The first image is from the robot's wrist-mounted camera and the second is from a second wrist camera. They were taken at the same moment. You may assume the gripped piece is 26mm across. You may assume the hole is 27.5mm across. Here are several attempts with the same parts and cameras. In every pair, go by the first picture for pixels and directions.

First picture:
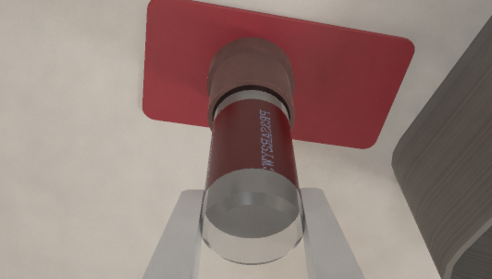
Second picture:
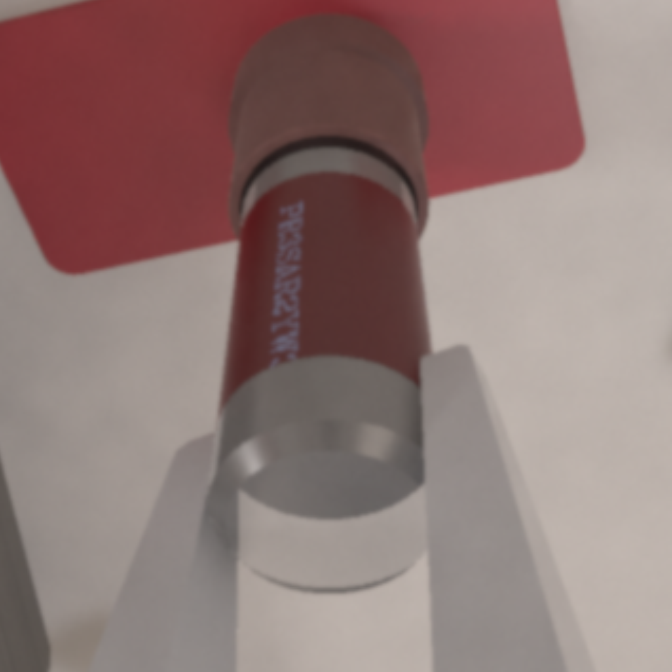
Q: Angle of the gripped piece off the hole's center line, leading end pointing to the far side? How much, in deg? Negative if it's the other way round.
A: 0.0
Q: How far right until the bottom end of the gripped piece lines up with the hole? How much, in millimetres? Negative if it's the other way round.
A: 0.0
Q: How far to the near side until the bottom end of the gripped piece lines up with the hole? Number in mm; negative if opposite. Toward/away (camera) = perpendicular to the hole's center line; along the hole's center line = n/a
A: 0.0
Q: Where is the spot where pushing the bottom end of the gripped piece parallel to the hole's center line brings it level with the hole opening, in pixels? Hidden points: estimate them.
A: [251, 118]
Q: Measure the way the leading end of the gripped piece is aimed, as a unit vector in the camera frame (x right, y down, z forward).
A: [-0.02, -0.52, 0.85]

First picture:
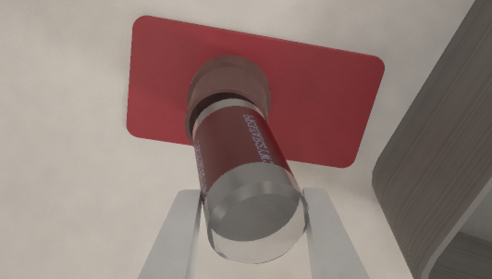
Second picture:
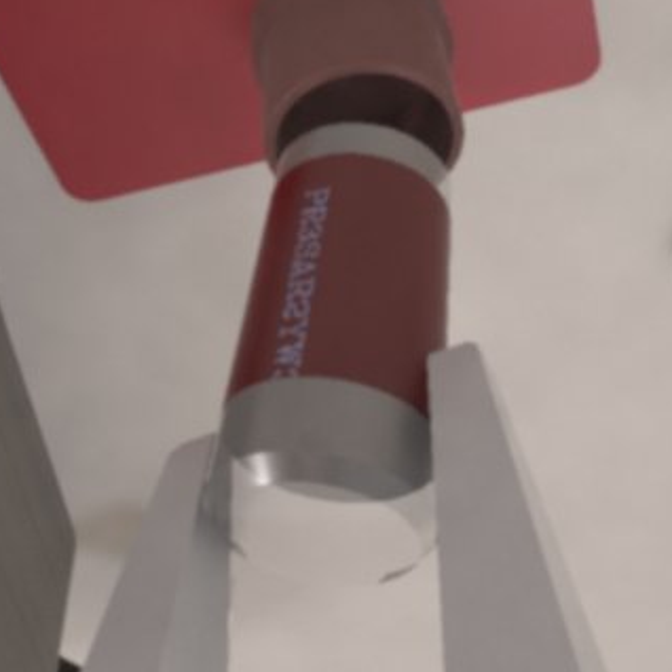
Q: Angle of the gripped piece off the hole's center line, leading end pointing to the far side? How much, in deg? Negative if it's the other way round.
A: 0.0
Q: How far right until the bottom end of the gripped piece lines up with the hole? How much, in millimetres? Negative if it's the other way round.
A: -1.1
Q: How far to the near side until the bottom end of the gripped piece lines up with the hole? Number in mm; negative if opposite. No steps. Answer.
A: -1.6
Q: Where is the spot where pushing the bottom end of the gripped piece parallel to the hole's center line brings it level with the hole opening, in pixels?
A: [229, 122]
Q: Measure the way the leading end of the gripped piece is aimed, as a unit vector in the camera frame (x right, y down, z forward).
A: [-0.22, -0.41, 0.88]

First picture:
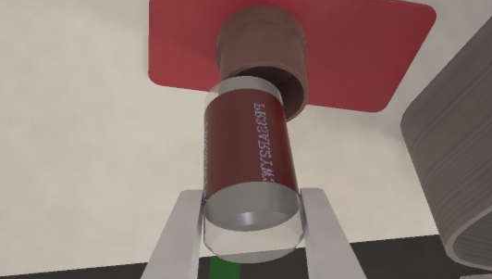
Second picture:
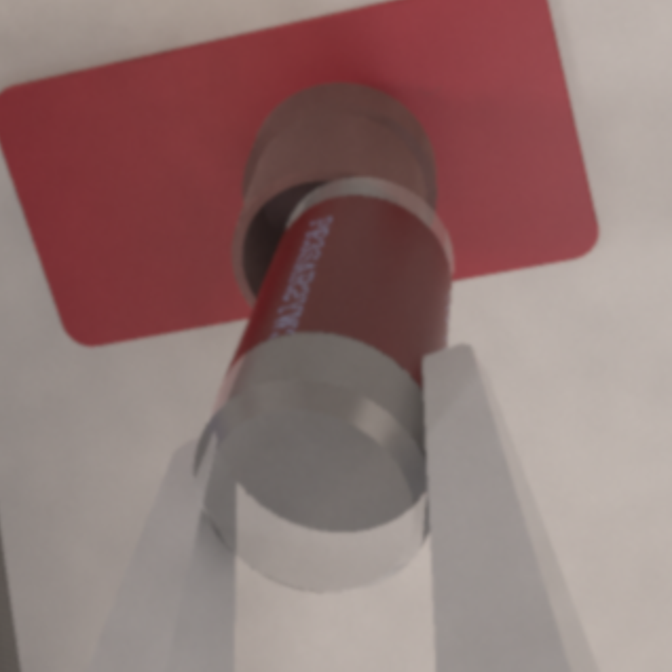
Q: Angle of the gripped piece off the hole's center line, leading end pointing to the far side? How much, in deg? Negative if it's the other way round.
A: -2.4
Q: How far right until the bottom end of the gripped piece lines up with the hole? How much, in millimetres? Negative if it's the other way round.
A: 7.1
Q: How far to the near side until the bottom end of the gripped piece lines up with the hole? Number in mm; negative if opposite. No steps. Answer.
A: 0.0
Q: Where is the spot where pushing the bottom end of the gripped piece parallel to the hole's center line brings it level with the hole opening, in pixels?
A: [242, 97]
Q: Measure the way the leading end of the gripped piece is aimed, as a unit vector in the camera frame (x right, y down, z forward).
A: [-0.09, -0.71, 0.70]

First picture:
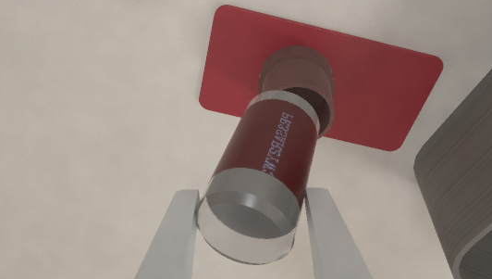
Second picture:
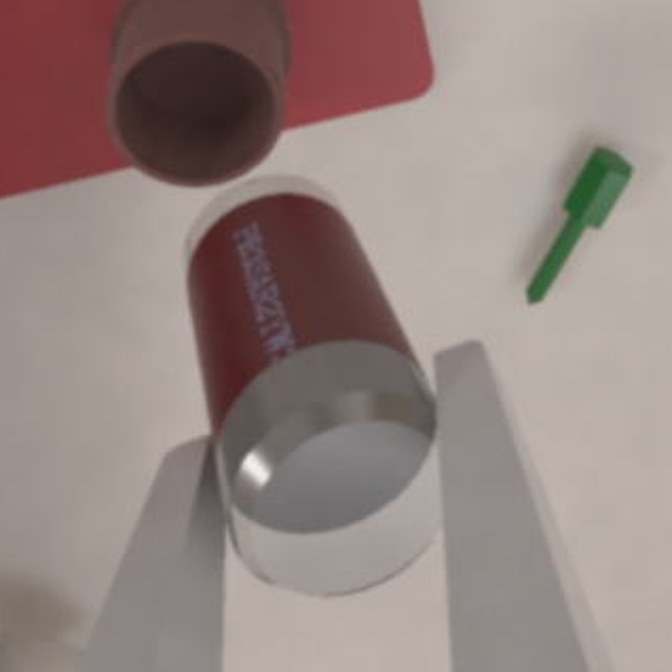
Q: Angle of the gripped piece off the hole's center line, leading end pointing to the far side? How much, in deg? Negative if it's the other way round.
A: -0.1
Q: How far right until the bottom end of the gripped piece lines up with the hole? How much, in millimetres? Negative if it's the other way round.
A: 5.3
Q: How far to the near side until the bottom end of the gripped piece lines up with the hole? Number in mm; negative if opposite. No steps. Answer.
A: -14.2
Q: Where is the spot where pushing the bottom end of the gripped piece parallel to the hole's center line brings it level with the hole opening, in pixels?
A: [283, 86]
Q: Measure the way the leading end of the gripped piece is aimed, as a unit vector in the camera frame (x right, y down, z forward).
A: [0.26, -0.52, 0.82]
